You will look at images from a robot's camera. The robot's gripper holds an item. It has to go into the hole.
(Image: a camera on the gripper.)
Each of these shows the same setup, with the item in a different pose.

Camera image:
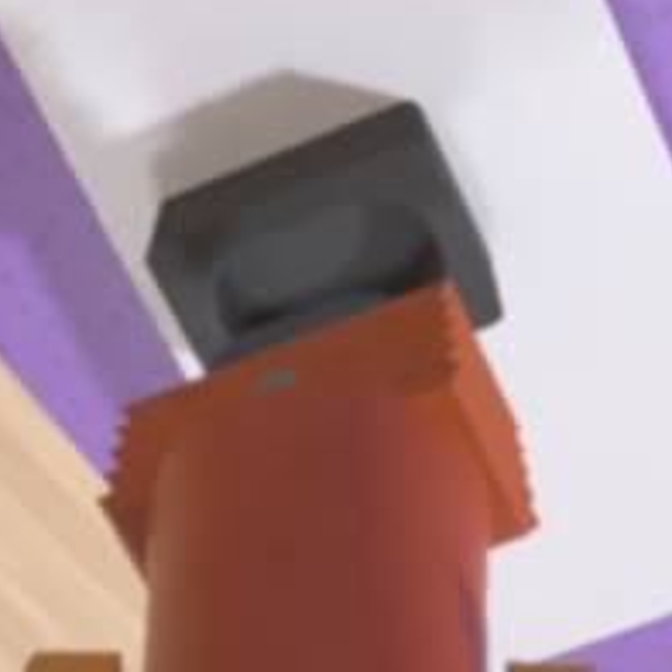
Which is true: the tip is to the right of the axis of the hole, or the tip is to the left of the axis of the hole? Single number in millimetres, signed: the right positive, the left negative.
-0.3
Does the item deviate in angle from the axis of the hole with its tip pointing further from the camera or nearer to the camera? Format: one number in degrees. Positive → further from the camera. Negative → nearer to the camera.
0
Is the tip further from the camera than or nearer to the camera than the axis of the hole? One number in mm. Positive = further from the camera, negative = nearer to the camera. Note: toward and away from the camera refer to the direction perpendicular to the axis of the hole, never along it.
-0.4
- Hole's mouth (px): x=324, y=286

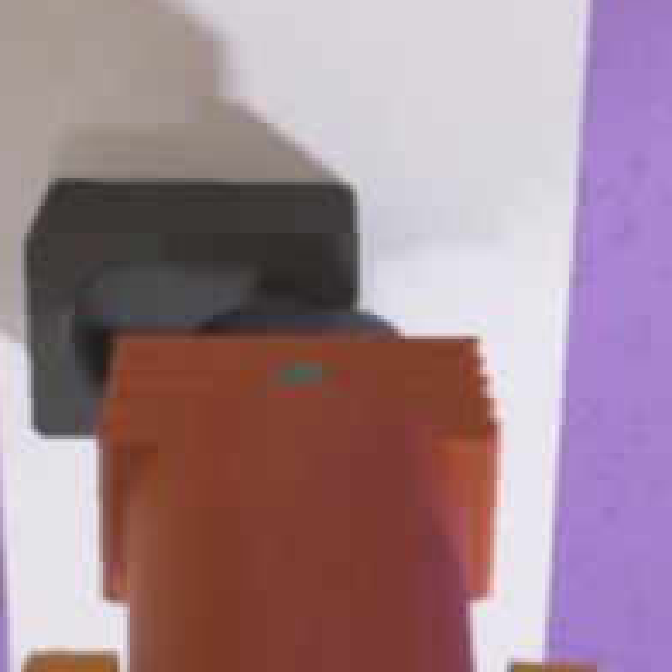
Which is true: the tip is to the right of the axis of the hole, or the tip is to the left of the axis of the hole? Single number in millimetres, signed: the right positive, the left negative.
11.5
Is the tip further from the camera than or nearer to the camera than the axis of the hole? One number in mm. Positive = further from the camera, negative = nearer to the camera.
-1.5
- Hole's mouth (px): x=192, y=338

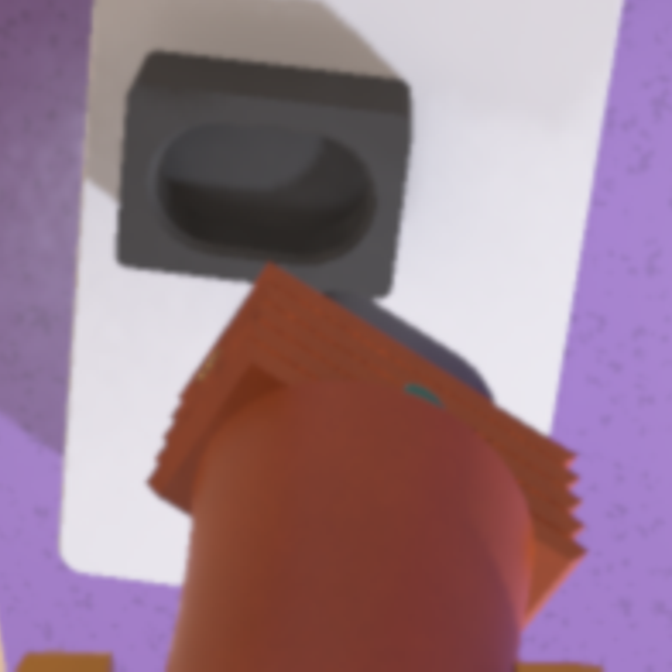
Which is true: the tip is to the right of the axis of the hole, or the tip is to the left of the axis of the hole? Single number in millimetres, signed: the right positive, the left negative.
16.0
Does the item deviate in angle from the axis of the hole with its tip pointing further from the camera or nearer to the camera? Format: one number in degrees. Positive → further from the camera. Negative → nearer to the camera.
0
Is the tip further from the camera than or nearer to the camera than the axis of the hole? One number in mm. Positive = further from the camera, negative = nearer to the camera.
4.2
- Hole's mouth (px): x=261, y=193

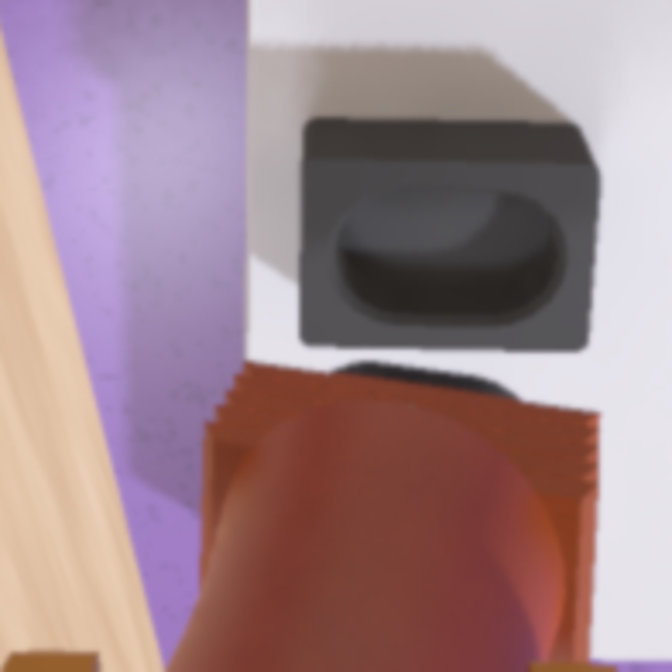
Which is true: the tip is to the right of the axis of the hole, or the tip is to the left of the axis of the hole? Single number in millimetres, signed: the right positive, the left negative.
-5.4
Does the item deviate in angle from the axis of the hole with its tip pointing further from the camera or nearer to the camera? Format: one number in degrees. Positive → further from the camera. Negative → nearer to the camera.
12
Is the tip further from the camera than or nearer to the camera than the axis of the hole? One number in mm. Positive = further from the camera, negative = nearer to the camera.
5.4
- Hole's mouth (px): x=447, y=258

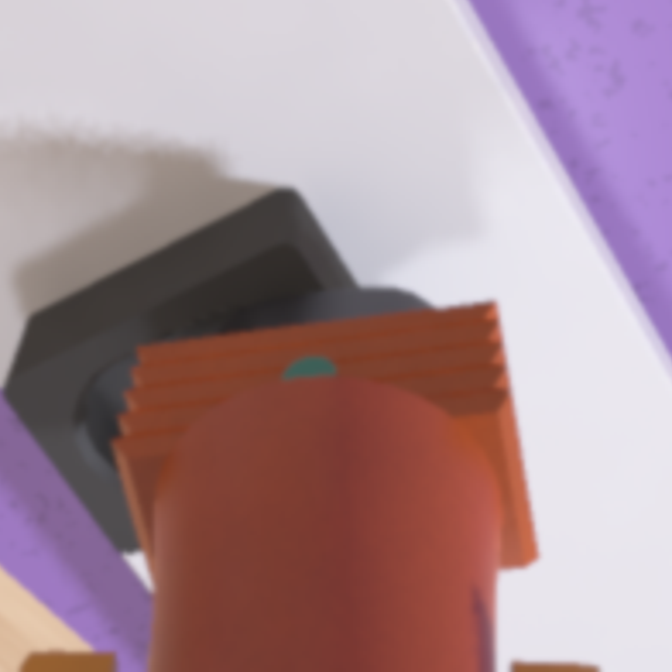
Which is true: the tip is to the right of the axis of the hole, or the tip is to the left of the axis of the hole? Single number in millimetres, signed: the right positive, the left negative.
13.5
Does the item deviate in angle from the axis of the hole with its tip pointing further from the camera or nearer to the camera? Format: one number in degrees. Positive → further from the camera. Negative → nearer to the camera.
-2
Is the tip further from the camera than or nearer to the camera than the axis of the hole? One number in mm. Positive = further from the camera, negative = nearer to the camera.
-8.1
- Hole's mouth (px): x=203, y=405

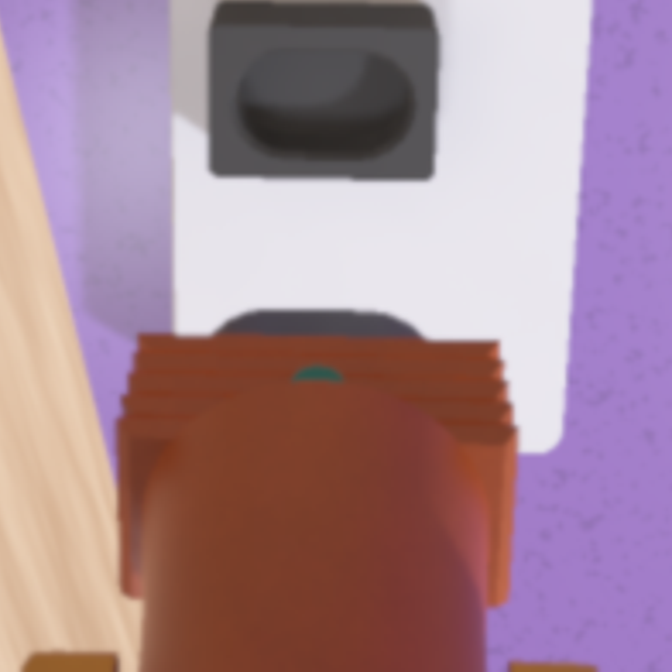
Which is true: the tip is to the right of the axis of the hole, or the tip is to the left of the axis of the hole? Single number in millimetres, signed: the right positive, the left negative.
0.0
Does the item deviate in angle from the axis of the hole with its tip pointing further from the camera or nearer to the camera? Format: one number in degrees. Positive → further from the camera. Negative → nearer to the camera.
0
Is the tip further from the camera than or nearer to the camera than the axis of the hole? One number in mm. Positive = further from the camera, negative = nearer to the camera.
0.0
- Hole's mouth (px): x=322, y=104

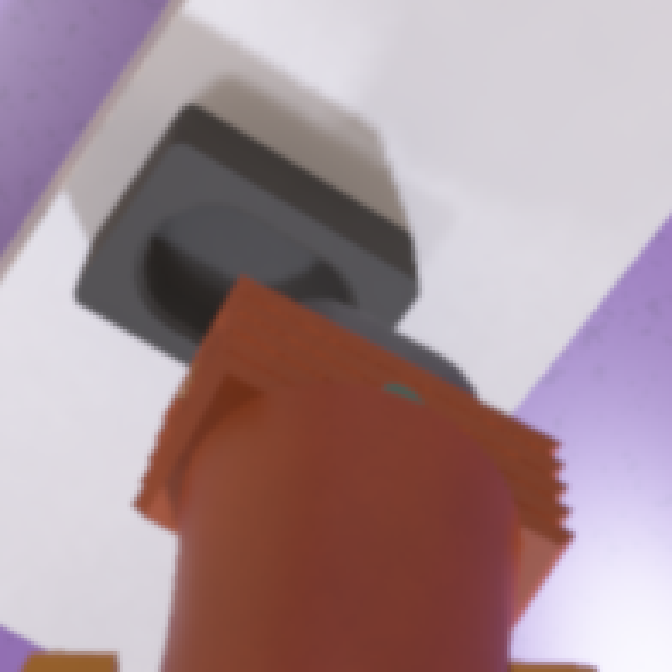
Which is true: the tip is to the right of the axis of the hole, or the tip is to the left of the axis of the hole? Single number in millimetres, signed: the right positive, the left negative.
13.8
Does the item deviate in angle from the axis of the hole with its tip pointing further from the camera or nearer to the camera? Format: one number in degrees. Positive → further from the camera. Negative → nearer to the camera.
2
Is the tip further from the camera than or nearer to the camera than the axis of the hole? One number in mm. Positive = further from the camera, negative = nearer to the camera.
-4.2
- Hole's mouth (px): x=246, y=293

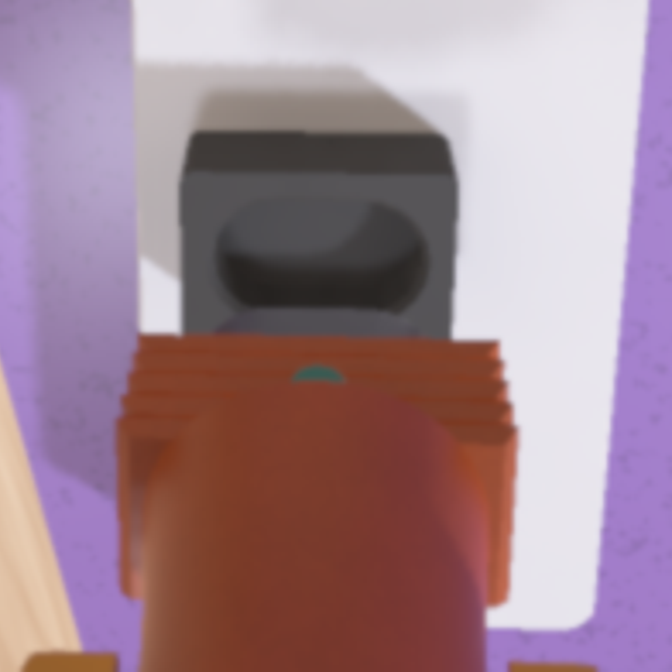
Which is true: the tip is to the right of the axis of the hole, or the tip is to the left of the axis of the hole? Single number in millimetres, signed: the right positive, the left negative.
-0.1
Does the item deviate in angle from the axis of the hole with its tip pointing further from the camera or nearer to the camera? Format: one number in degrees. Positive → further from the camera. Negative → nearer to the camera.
2
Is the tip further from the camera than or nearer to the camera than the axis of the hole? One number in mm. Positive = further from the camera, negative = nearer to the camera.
-7.7
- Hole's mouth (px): x=318, y=262
